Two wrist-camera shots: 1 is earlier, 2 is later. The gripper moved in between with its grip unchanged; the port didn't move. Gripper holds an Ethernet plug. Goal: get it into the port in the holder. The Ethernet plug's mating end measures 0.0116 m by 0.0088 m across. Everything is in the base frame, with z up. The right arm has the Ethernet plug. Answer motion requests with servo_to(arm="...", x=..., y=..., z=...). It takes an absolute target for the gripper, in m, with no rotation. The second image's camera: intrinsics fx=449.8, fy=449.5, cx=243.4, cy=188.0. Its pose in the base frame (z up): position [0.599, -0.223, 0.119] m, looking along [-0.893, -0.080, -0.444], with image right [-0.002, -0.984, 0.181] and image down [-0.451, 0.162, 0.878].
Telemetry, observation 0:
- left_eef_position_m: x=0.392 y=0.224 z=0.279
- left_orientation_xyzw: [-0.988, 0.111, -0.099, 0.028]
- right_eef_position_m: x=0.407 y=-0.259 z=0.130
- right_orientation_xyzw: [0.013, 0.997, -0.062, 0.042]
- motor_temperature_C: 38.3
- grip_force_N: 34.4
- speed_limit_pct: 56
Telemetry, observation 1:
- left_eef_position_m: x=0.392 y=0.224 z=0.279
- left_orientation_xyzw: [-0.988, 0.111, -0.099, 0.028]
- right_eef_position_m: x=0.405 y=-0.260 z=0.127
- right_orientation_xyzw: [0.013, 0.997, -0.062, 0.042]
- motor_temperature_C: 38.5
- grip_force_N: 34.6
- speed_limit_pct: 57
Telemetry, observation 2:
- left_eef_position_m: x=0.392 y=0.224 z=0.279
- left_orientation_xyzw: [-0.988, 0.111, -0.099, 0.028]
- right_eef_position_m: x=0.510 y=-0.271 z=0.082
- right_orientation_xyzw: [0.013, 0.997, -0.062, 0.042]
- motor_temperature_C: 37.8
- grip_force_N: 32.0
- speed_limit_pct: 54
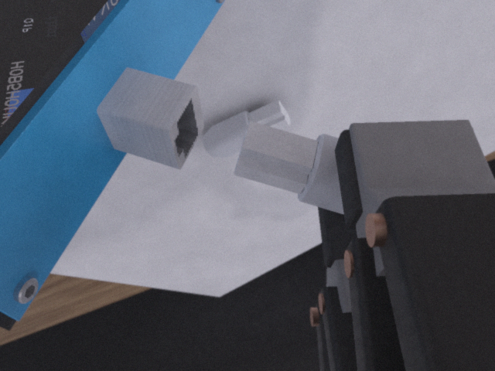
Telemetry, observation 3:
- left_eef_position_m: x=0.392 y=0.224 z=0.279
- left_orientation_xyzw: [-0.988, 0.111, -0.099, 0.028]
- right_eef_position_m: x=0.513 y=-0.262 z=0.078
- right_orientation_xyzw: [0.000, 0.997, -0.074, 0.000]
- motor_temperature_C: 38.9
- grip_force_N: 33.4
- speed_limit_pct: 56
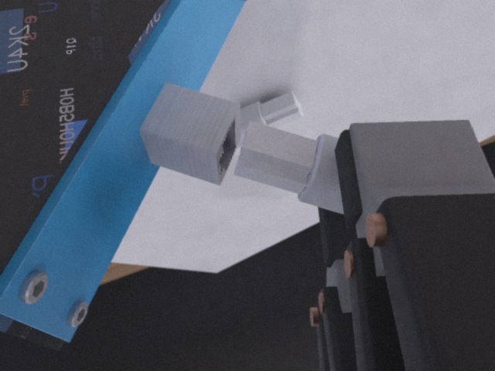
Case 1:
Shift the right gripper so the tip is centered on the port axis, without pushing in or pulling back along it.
servo_to(arm="right", x=0.508, y=-0.263, z=0.076)
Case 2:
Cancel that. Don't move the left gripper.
servo_to(arm="left", x=0.392, y=0.224, z=0.279)
